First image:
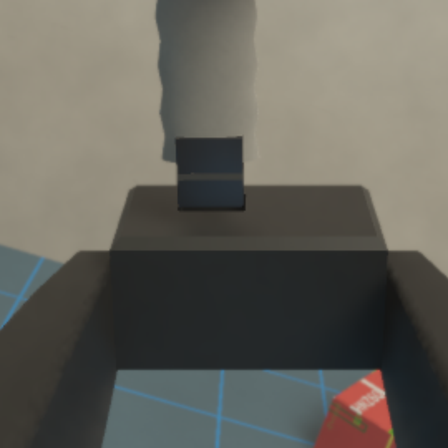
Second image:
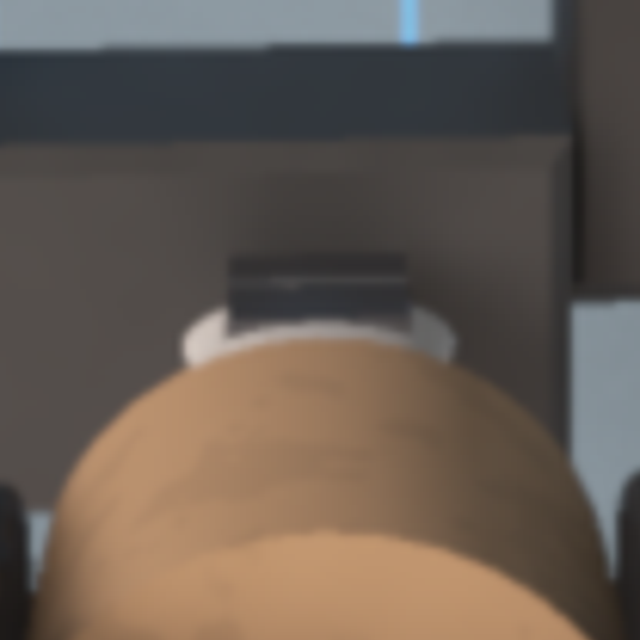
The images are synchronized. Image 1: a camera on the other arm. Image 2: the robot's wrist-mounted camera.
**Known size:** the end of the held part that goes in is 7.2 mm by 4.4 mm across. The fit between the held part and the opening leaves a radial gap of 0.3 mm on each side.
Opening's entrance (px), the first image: (212, 202)
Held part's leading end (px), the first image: (211, 199)
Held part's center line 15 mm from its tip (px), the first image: (207, 70)
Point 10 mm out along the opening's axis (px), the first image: (211, 121)
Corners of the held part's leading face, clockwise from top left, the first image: (180, 192), (244, 191), (243, 207), (178, 208)
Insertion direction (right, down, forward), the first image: [0.00, 0.94, 0.33]
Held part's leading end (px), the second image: (318, 301)
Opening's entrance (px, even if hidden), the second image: (323, 380)
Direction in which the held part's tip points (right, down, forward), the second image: [0.00, -0.28, 0.96]
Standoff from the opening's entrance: 2 mm
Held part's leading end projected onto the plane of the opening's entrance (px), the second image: (318, 283)
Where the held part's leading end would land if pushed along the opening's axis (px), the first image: (211, 217)
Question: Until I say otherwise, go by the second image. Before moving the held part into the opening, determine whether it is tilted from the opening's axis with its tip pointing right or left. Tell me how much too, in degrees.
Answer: 0.8° left
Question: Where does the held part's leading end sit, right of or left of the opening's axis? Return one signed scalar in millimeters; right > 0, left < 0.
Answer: 0
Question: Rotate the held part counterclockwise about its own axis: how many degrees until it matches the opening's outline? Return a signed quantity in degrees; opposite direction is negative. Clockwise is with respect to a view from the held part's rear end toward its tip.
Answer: 0.0
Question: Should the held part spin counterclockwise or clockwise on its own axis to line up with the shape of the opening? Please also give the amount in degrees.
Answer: 0.0°
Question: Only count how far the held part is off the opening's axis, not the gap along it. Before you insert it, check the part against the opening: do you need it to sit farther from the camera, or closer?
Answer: Farther
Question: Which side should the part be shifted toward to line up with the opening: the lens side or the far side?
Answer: the far side
